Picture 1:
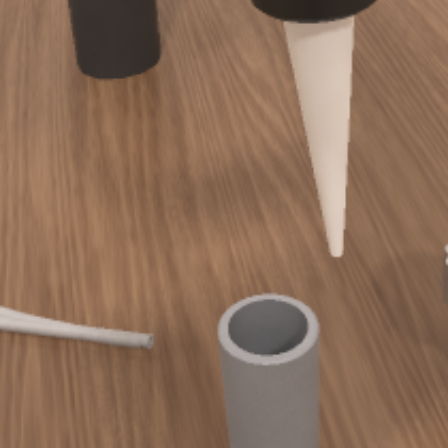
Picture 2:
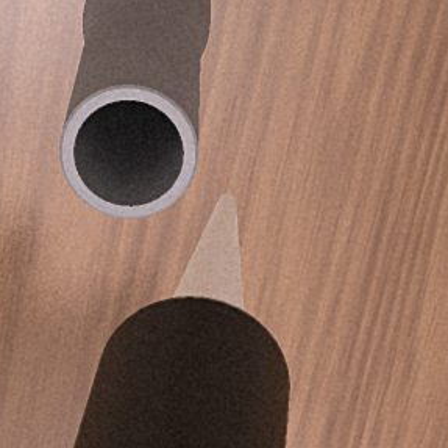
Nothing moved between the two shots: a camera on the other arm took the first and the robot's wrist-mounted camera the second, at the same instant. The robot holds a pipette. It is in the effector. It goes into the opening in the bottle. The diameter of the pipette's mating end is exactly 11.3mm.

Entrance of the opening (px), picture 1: (268, 326)
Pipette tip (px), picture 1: (336, 252)
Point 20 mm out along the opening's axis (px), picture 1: (263, 243)
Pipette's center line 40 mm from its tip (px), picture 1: (321, 59)
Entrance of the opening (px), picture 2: (128, 154)
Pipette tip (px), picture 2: (227, 201)
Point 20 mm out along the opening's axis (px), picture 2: (121, 207)
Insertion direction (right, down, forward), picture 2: [0.04, -0.49, 0.87]
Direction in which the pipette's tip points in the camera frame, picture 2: [0.11, -0.49, 0.87]
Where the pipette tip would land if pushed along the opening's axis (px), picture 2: (226, 164)
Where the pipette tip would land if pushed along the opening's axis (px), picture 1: (335, 310)
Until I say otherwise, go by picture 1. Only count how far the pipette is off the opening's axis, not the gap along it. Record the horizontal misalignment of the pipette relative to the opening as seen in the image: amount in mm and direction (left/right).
13 mm right
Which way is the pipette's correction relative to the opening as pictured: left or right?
Left
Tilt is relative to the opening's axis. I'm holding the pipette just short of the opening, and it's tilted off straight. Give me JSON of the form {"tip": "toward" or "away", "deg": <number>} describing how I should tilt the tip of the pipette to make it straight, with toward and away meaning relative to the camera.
{"tip": "toward", "deg": 2}
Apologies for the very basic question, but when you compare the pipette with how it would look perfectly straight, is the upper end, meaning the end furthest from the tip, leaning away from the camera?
No
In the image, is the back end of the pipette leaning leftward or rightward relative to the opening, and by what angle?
Leftward, 4°
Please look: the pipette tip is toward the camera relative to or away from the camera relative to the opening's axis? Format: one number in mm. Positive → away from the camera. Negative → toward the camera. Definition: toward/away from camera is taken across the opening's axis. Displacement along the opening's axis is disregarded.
4
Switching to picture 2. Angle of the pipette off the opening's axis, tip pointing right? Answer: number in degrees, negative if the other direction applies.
4
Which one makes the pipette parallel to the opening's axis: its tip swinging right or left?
Left
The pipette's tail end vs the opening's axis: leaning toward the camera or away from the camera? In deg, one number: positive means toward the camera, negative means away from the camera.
0
